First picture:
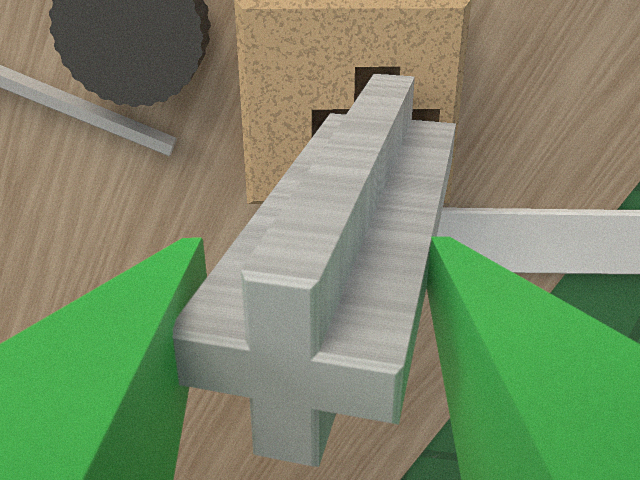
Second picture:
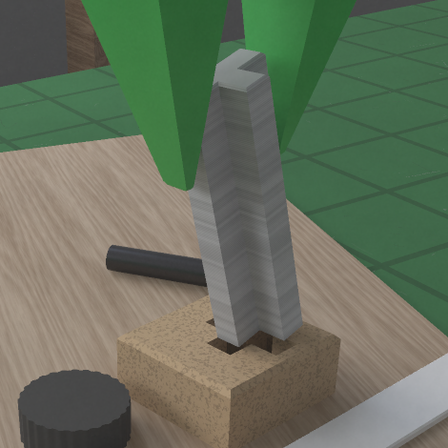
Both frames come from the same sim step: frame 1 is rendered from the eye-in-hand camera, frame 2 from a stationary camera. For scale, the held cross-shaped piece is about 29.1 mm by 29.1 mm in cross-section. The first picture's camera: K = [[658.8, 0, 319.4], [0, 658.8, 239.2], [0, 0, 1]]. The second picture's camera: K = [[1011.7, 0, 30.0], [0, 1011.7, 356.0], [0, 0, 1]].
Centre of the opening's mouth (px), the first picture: (375, 129)
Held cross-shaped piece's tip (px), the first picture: (391, 136)
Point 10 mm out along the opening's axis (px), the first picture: (378, 145)
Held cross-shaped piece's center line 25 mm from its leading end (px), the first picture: (372, 177)
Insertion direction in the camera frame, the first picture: [-0.01, -0.50, 0.87]
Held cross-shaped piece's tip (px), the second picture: (258, 319)
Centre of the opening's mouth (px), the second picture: (250, 332)
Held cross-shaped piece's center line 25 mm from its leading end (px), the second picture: (248, 257)
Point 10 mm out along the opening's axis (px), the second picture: (251, 305)
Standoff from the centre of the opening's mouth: 4 mm
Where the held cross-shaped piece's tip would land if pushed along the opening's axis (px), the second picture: (257, 329)
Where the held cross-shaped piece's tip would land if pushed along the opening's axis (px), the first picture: (389, 130)

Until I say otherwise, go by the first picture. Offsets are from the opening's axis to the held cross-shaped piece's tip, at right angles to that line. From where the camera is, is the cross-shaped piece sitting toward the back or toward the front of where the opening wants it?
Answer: back

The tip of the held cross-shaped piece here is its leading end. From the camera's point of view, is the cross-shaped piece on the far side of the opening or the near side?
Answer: The far side

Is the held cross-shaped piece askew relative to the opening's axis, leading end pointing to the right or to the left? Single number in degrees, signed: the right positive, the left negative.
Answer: +14

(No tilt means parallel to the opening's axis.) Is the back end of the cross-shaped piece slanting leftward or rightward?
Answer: It slants leftward.

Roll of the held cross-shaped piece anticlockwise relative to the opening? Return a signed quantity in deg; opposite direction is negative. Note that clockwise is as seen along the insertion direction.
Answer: 0

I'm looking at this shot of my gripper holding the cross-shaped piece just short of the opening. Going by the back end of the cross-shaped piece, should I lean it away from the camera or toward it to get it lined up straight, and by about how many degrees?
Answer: Away from the camera, 5°

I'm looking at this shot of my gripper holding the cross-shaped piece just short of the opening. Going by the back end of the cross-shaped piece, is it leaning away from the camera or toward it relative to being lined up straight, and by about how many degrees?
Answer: Toward the camera, 5°
